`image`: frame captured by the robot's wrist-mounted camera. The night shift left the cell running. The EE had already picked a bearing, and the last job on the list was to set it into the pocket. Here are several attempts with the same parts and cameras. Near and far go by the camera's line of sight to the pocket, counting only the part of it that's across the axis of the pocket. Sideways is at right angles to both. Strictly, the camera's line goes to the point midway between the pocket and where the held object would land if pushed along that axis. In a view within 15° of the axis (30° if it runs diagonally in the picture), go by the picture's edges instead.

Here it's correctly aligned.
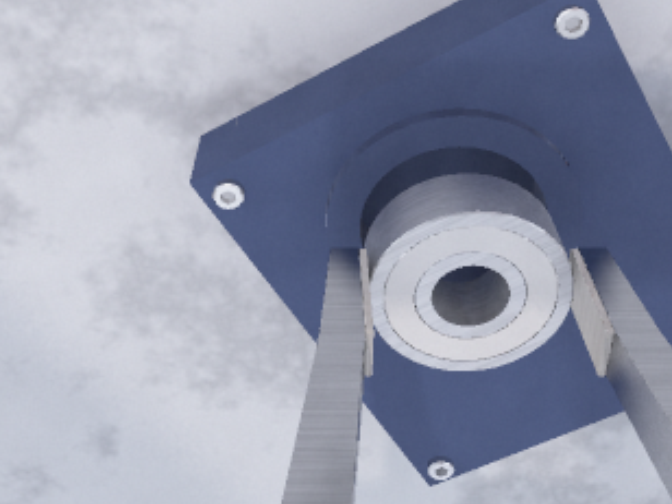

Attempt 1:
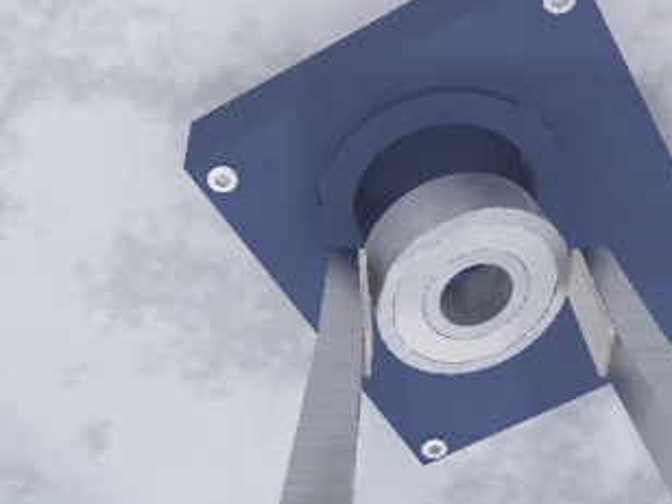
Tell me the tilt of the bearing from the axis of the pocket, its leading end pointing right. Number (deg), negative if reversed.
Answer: -9

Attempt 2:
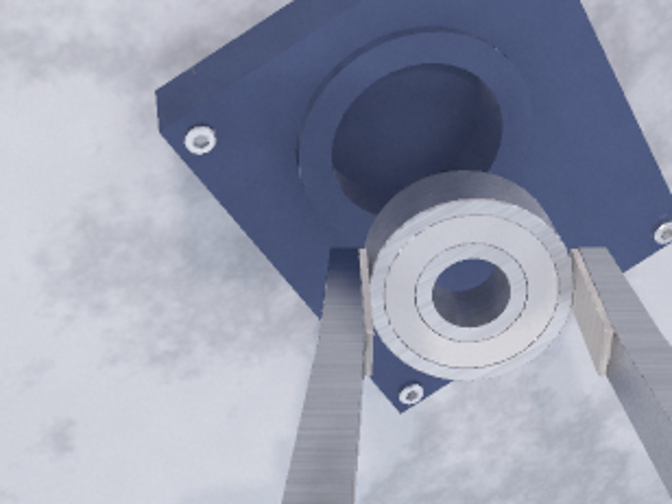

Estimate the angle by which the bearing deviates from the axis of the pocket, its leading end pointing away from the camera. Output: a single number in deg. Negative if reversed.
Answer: 13

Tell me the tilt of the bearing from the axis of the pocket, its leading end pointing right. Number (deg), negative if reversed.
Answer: 7

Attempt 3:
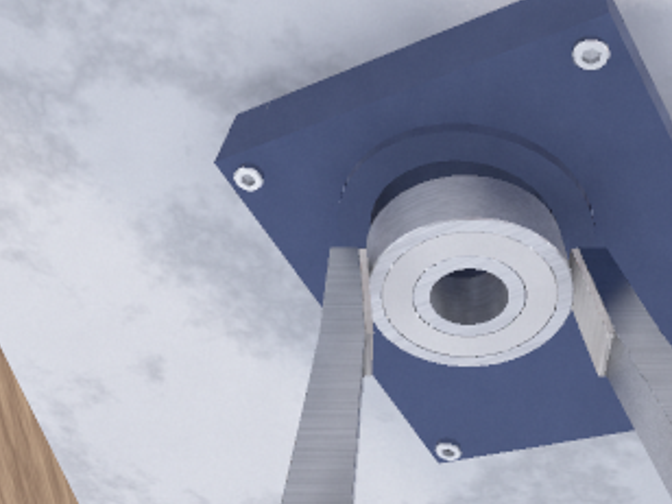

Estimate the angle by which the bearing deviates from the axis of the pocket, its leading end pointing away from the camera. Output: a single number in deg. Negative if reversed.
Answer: 1

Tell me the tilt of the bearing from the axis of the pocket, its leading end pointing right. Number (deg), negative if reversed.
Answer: -8

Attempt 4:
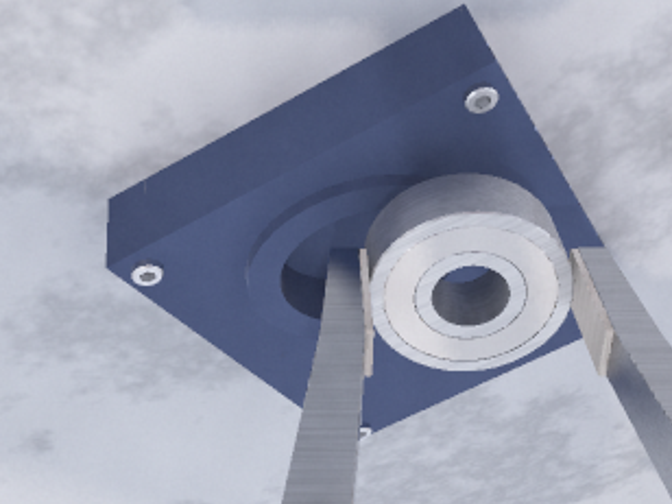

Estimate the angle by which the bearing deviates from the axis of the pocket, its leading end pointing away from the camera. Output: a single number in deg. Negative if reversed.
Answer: 15

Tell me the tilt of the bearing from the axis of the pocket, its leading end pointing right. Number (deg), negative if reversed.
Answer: 6

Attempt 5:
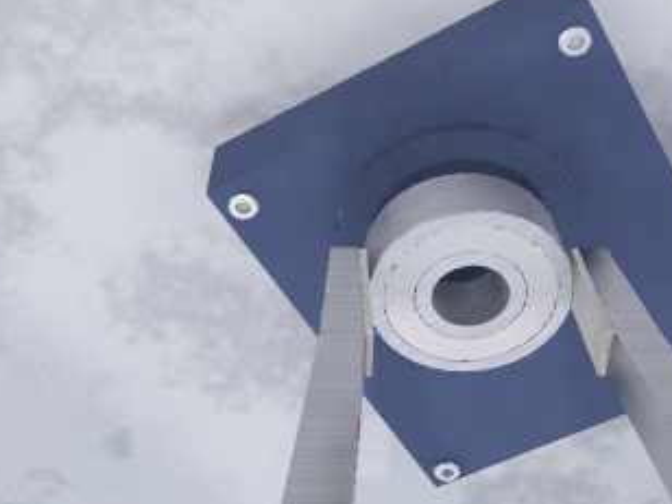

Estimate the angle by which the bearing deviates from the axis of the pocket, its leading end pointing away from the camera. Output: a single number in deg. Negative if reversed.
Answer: 0

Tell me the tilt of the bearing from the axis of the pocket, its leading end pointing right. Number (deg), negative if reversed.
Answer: 0
